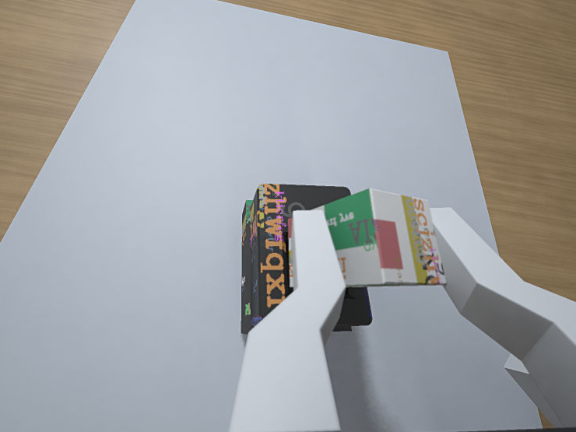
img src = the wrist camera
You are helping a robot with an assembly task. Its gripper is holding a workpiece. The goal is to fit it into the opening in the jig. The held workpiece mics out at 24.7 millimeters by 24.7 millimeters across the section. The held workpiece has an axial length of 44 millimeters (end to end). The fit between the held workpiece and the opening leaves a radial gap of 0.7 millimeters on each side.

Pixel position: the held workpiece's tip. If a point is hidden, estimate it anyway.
(314, 253)
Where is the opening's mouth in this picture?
(317, 261)
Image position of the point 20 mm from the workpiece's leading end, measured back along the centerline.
(350, 247)
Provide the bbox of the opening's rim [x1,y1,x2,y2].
[285, 230, 350, 294]
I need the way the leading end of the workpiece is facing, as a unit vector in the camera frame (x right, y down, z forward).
[-0.46, 0.35, 0.81]
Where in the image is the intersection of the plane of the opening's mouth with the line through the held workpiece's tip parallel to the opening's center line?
(306, 259)
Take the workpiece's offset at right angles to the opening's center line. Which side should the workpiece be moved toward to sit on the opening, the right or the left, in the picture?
right
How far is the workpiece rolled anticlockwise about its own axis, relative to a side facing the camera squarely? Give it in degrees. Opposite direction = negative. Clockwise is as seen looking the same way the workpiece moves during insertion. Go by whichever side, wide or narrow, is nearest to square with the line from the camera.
-11.0
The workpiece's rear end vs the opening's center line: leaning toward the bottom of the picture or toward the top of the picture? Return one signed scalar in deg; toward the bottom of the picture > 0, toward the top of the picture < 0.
+4.4
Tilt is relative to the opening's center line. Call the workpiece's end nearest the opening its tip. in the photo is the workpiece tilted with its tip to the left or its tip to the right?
left
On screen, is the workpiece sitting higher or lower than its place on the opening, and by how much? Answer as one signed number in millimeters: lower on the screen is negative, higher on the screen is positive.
+0.7 mm
